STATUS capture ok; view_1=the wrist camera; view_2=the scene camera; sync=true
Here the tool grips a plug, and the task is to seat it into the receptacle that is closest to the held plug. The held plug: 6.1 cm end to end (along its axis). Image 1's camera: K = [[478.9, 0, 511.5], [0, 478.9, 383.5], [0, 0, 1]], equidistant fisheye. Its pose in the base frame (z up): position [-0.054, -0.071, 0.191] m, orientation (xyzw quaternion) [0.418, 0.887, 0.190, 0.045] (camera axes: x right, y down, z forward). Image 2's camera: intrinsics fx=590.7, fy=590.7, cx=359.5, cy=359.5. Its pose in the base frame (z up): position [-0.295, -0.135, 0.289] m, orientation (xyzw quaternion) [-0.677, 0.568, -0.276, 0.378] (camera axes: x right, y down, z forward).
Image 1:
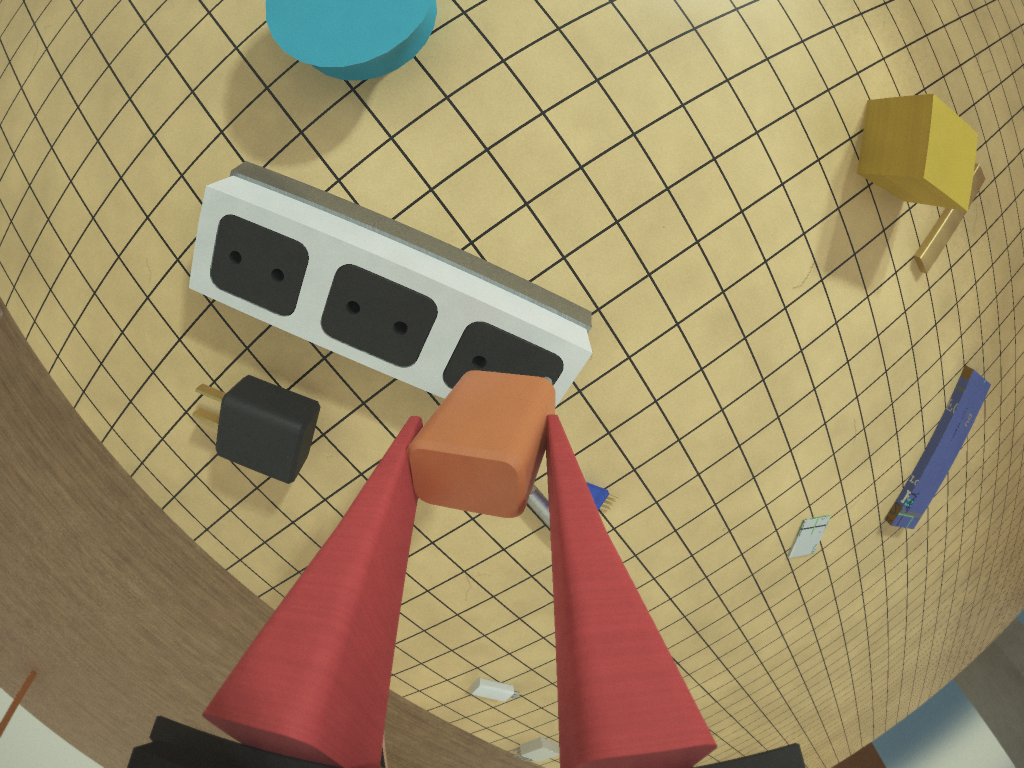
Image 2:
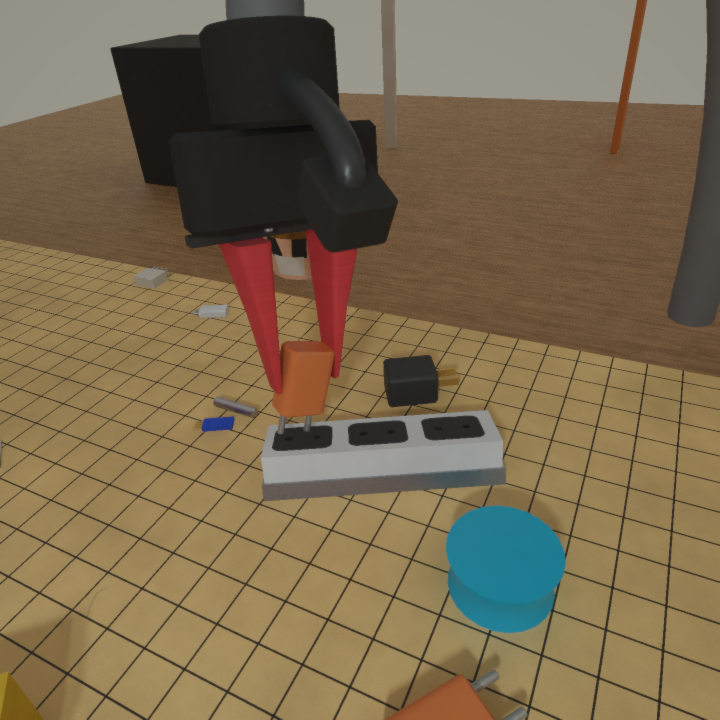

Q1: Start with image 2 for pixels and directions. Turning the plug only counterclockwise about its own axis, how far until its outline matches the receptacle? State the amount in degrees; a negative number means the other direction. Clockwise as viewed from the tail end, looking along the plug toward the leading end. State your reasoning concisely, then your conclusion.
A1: Across its leading end, its midline runs from [277, 433] to [309, 430]
Matched to the receptacle, that would run from [276, 429] to [311, 434]
So it's rolled about 28° counterclockwise
Answer: -28
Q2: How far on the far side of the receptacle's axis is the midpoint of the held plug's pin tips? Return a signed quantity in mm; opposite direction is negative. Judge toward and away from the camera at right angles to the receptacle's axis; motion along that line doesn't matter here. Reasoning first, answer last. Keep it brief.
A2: Image 2: leading end at [293, 431], receptacle at [302, 437]
Image 1: leading end at [520, 378], receptacle at [502, 372]
Let g be the gap along the axis, d the offset away from image 2's camera, and s the offset to the right in image 2
s ≈ -5.7 mm
In image 2 it looks 4.5 mm out along the axis: 0.88 g + 0.48 d = 4.5
In image 1 it looks 2.0 mm out along the axis: 0.53 g + 0.82 d - 0.23 s = 2.0
Solving: g = 7.2 mm, d = -3.8 mm
Answer: -3.8
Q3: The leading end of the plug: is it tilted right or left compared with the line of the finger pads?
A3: Left
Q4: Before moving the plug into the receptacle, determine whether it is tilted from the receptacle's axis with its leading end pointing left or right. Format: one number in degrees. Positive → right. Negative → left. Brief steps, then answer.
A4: Leading end at [293, 431]
50 mm back along its center line: [305, 362]
If it were straight, that would be at [285, 362]
The difference has a component of 20.2 px right
At about 1.59 px/mm, that's 20.2 / 1.59 = 12.7 mm
Its tail end leans asin(12.7 / 50) = 15° that way, so its leading end points left
Answer: -15
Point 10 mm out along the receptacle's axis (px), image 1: [501, 387]
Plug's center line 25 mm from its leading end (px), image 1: [501, 413]
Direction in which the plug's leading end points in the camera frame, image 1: [0.25, -0.44, 0.86]
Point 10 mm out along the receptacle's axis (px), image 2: [301, 424]
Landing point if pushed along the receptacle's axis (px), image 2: [294, 441]
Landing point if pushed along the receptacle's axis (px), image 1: [520, 368]
